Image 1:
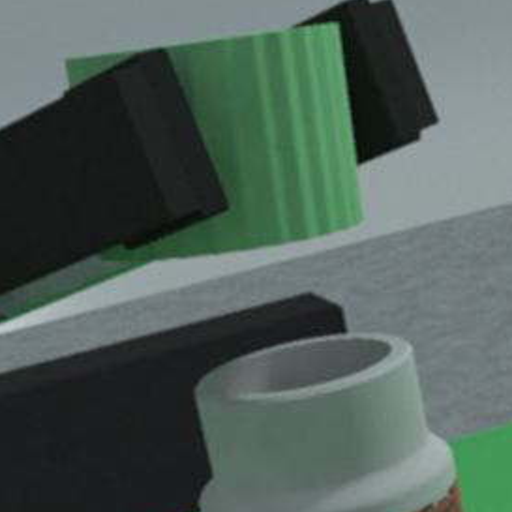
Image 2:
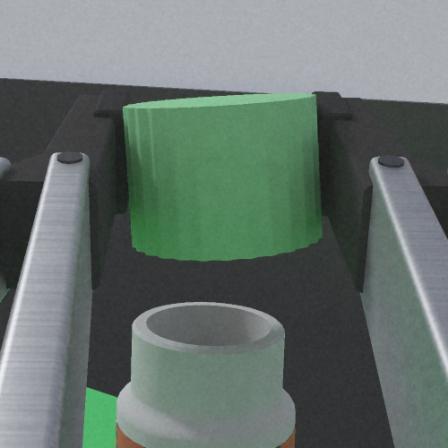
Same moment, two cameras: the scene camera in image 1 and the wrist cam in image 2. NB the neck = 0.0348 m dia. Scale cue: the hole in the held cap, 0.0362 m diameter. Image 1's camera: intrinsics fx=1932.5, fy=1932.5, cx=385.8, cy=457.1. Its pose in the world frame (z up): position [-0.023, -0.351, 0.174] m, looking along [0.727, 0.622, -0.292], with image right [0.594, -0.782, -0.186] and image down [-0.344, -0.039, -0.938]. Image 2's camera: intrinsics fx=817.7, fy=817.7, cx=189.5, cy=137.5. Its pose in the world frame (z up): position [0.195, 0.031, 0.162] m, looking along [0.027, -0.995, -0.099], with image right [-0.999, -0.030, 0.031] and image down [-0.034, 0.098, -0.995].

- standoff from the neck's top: 21.7 mm
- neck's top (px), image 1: (302,365)
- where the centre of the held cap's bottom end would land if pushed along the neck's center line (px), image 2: (223,333)
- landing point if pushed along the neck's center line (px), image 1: (259,371)
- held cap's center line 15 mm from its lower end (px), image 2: (222,169)
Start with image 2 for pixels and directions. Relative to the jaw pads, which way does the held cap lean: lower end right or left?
right
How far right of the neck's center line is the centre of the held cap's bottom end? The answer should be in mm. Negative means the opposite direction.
3.4
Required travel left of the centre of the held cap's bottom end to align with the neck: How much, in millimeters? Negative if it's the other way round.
3.4
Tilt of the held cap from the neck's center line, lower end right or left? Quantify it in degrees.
5 degrees right
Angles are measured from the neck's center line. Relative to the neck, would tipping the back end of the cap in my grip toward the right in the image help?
Yes
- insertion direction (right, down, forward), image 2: [-0.03, 0.99, 0.10]
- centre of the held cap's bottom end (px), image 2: (226,237)
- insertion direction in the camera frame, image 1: [0.19, 0.94, 0.29]
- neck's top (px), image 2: (208,323)
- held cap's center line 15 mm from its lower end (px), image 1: (216,140)
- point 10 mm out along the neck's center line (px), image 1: (289,303)
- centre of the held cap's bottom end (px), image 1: (230,237)
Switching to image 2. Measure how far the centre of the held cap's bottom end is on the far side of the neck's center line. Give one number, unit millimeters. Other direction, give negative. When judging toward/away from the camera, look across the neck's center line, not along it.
-6.2
